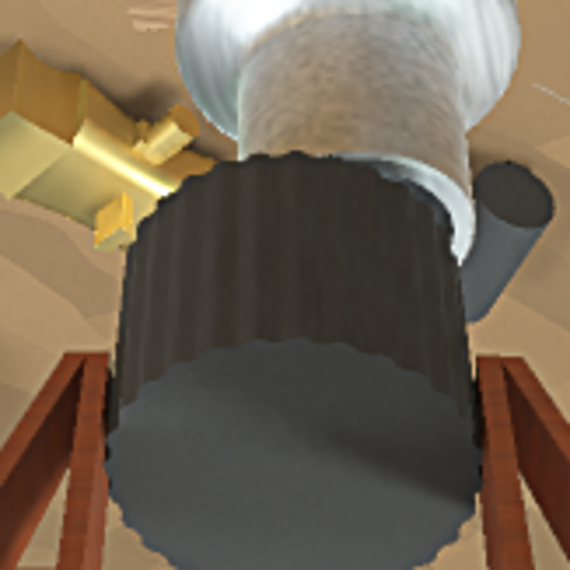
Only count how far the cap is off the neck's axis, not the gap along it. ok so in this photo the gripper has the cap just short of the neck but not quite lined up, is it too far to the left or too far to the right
too far to the left
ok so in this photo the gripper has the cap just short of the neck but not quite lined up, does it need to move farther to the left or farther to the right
farther to the right
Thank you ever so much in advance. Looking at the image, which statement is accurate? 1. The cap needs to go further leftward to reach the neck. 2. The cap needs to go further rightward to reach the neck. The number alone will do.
2
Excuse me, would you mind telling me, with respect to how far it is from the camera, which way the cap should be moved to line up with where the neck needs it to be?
Farther from the camera
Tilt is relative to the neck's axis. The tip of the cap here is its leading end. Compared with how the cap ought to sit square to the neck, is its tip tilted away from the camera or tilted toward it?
Away from the camera
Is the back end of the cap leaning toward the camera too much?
Yes
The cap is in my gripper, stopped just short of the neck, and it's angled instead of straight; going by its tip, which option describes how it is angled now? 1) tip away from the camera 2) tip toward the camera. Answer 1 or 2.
1
